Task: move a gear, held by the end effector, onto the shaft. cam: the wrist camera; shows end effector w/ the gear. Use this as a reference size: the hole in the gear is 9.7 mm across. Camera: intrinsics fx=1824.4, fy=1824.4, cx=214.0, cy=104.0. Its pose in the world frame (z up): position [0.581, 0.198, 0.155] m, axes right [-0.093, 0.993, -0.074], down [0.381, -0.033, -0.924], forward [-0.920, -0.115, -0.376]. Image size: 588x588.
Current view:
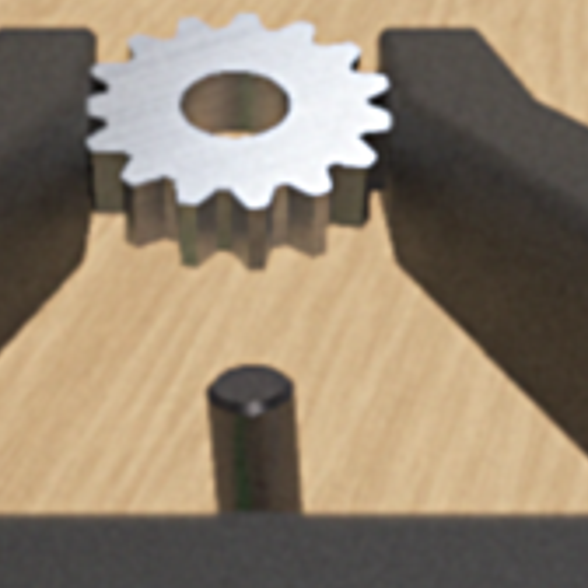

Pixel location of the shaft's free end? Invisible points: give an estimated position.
[249, 382]
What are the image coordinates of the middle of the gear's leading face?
[235, 167]
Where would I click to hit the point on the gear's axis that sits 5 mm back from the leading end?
[235, 122]
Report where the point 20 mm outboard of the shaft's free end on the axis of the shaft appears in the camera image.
[234, 189]
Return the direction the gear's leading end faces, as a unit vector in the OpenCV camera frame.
[0.01, 0.79, 0.61]
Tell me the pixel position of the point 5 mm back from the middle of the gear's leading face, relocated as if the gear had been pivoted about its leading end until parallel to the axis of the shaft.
[231, 114]
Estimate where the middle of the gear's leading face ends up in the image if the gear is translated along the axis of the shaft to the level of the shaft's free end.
[253, 401]
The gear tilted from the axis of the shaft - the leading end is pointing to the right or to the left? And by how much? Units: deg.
left, 3°
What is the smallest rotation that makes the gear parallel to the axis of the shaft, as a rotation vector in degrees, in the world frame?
[5, -15, 0]
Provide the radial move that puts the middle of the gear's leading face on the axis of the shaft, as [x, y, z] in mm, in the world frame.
[-3.3, -0.6, 0.0]
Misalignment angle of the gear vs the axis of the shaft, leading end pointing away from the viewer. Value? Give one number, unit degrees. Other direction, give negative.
16
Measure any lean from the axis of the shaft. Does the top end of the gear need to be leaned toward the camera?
No
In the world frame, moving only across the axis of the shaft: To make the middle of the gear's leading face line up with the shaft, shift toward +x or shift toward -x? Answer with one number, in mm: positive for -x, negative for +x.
3.3
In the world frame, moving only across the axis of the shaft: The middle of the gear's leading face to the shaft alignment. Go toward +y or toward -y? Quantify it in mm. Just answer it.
-y, 0.6 mm
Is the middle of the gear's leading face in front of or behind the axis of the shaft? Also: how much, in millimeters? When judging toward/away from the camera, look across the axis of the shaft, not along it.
in front, 3.4 mm
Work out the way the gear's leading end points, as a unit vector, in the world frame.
[-0.26, -0.09, -0.96]
